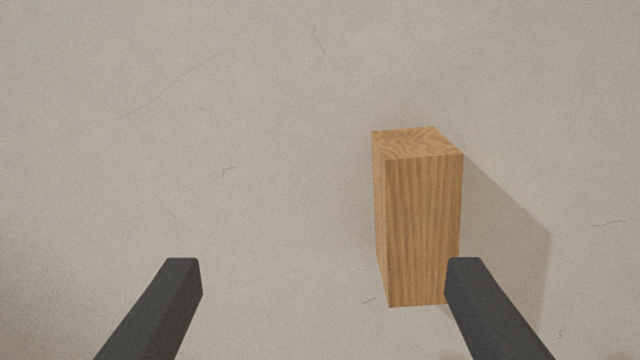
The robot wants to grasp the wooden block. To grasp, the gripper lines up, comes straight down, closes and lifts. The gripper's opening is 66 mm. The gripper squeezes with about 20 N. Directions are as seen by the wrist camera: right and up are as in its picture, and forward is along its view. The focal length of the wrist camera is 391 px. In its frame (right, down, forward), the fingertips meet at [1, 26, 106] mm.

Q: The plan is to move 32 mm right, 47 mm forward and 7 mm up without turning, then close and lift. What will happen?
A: It's held firmly, and lifts cleanly.
